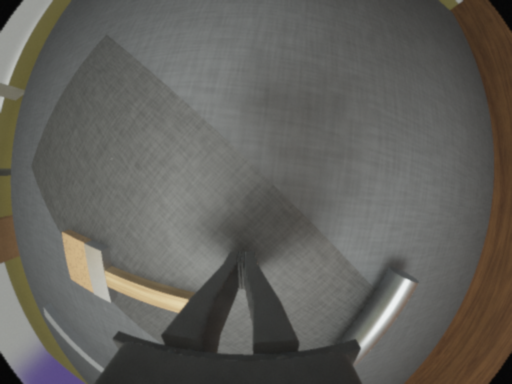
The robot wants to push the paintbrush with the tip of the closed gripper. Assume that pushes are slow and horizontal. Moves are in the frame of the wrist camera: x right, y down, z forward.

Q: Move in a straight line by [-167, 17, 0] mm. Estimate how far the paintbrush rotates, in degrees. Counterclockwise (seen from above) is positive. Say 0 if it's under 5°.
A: 14

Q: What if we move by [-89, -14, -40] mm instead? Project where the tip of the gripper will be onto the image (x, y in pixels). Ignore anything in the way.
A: [105, 252]

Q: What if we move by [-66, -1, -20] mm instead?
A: [149, 265]

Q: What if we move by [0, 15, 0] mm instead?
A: [243, 282]

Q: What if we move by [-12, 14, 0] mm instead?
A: [227, 280]
